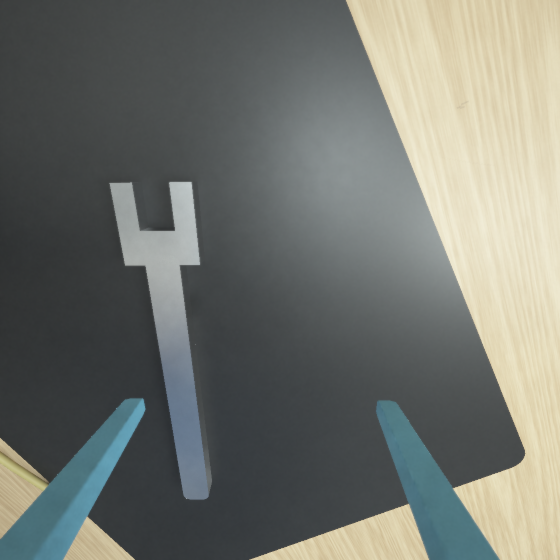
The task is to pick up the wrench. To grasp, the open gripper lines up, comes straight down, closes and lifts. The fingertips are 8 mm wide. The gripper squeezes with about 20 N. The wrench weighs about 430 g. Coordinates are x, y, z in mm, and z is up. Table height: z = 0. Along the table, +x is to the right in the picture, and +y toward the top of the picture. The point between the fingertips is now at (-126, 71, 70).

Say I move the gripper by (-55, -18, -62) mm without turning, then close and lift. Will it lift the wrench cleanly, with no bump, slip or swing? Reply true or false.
true

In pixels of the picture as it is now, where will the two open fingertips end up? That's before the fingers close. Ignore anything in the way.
(104, 356) and (258, 357)

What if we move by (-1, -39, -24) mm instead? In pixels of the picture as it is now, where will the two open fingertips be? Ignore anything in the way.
(173, 431) and (355, 433)

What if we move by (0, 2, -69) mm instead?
(191, 323) and (345, 323)

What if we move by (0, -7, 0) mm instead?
(146, 418) and (374, 420)
